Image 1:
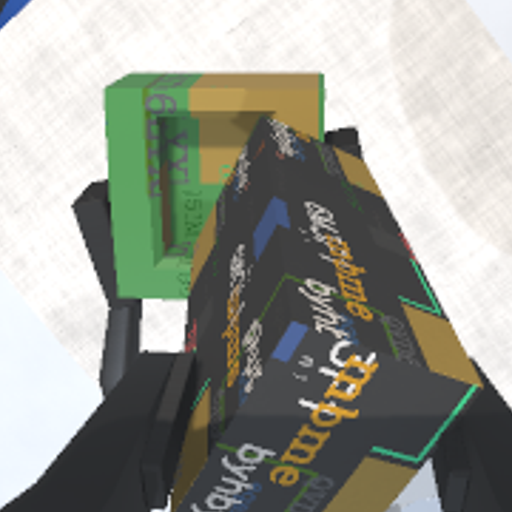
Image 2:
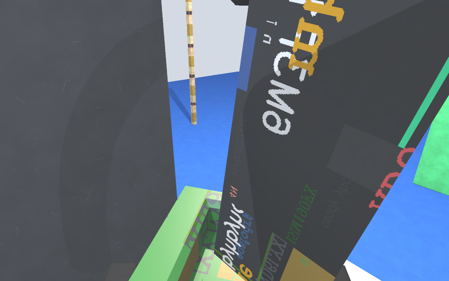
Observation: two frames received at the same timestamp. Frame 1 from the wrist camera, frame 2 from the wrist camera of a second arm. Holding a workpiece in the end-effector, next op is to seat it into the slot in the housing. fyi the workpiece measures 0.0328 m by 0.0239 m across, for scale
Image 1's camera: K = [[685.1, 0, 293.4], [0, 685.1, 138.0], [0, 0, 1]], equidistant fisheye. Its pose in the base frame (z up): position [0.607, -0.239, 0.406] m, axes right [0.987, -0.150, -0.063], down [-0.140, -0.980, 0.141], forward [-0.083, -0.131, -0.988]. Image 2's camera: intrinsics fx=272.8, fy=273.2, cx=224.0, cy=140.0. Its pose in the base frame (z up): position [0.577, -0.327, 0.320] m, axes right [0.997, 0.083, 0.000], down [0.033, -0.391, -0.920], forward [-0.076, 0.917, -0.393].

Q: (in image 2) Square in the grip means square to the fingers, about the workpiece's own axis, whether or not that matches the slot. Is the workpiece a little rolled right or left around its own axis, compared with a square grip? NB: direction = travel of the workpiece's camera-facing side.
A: Left
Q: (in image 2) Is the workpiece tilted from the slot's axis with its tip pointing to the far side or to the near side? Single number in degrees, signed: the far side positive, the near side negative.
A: +4
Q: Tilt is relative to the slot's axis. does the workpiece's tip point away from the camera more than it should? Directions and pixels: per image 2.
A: yes
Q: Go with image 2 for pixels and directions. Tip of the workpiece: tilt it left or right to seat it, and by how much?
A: Right by 6°
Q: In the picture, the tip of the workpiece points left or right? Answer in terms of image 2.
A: left
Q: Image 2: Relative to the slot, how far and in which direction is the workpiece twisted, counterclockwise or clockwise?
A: It's twisted 26° clockwise.
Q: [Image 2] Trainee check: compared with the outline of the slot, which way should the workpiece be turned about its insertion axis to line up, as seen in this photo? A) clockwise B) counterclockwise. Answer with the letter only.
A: B
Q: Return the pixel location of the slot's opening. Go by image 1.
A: [212, 193]
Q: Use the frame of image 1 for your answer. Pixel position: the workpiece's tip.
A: [277, 205]
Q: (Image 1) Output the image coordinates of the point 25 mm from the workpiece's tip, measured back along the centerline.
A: [286, 261]
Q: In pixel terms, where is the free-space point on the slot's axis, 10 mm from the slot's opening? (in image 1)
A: [205, 209]
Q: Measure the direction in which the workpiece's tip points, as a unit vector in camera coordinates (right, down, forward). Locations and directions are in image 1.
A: [-0.09, -0.31, 0.95]
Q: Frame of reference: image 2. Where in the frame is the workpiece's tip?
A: [290, 242]
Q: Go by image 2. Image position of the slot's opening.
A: [233, 249]
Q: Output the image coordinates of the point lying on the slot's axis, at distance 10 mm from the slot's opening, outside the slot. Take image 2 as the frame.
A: [234, 224]
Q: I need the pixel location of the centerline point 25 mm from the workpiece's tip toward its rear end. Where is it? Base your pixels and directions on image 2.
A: [319, 168]
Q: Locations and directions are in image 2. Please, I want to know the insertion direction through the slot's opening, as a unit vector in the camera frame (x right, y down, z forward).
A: [-0.01, 0.87, 0.49]
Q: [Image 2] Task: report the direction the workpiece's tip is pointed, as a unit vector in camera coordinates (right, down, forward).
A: [-0.10, 0.82, 0.56]
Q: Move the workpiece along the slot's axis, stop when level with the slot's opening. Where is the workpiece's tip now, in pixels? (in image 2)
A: [286, 260]
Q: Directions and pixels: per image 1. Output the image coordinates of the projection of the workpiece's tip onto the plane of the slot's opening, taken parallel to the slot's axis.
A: [279, 194]
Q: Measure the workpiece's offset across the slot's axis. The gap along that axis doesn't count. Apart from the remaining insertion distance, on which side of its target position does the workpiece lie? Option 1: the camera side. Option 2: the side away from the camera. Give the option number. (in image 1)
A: 1
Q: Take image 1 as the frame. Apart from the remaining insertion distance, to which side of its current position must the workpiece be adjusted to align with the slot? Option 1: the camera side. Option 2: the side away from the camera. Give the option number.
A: 2
